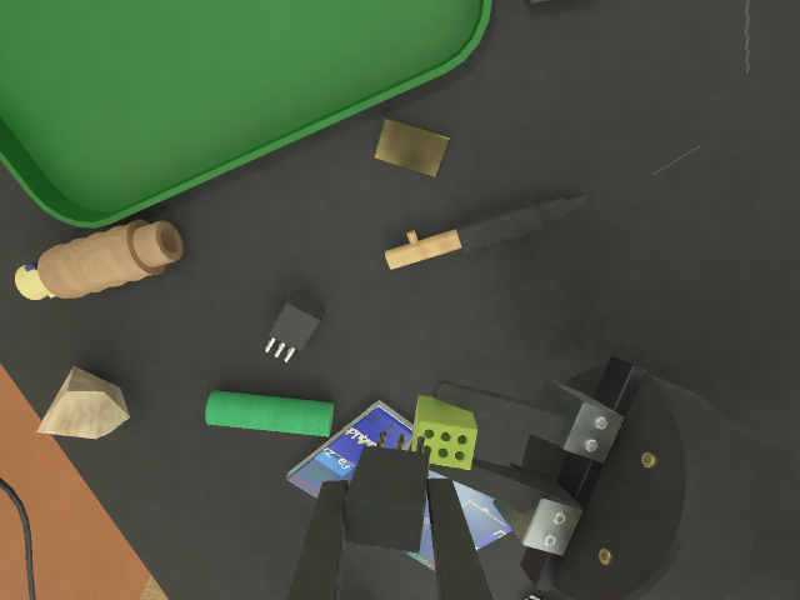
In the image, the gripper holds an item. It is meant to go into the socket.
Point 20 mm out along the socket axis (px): [448, 476]
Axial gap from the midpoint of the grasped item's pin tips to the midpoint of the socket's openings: 16.0 mm
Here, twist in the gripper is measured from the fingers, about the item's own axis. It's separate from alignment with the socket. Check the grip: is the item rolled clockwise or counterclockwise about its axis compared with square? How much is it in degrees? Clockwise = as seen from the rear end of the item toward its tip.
Clockwise, 3°
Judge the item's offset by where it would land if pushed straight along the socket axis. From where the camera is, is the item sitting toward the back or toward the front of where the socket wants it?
front
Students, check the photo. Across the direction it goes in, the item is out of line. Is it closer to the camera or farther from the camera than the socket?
Closer
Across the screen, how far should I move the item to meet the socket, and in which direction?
12.1 mm to the right
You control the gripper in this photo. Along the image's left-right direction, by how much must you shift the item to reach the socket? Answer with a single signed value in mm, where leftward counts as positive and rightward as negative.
-12.1 mm
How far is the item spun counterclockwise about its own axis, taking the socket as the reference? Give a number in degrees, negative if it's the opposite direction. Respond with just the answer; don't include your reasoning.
5
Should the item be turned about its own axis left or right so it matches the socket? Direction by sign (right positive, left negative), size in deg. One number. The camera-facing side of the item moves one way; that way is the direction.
5
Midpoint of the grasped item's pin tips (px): [401, 445]
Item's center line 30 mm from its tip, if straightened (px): [396, 504]
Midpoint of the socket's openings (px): [444, 445]
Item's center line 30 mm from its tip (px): [382, 522]
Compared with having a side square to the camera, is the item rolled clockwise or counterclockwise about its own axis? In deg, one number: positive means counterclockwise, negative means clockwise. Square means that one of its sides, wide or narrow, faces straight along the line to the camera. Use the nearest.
10
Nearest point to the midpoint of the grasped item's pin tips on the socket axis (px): [447, 469]
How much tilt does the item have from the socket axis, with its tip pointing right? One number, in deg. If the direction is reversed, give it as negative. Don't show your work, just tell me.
6
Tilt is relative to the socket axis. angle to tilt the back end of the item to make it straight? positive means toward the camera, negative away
+8°
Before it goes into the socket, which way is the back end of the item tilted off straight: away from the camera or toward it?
The back end is tilted 8° away from the camera.
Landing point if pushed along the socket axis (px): [403, 423]
